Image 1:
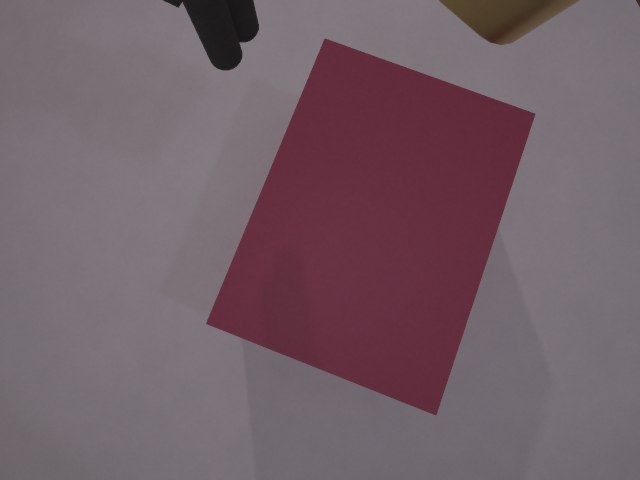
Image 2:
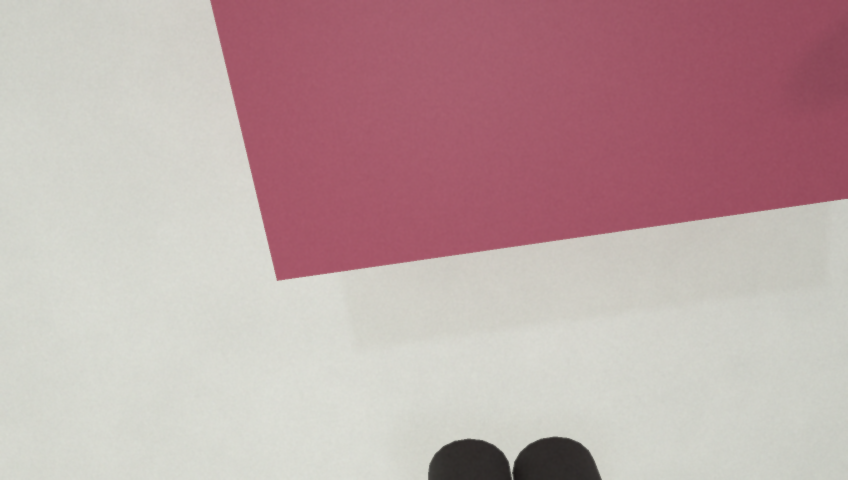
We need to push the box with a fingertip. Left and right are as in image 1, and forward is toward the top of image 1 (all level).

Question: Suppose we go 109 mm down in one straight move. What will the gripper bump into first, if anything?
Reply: Nothing
